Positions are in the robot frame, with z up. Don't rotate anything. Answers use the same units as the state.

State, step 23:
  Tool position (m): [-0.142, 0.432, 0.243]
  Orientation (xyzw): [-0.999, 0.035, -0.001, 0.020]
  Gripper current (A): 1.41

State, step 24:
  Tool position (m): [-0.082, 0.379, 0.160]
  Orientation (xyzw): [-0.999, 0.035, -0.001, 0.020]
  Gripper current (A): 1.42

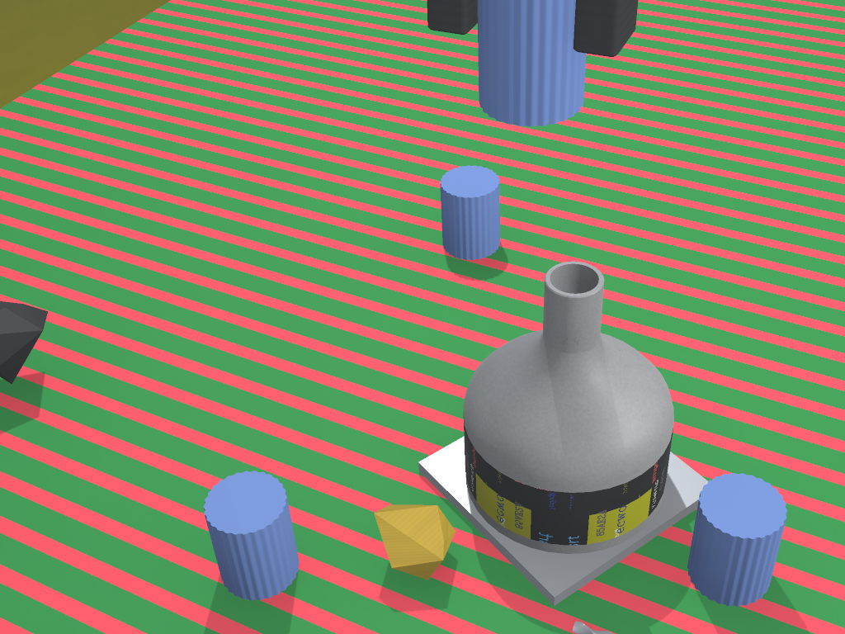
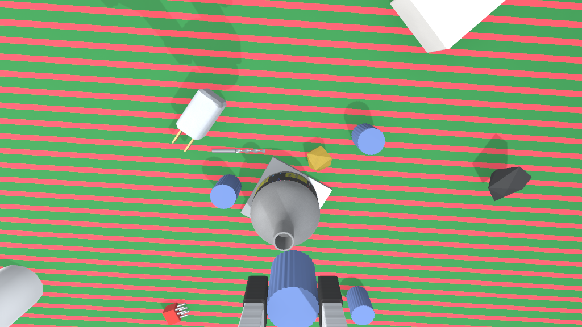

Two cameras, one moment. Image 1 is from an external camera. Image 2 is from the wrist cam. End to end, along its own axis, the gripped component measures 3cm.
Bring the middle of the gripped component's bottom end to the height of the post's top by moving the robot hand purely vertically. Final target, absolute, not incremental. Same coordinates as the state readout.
[-0.082, 0.379, 0.099]
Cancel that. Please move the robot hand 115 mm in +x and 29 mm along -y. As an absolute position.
[0.033, 0.350, 0.160]
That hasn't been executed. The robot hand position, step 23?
[-0.142, 0.432, 0.243]
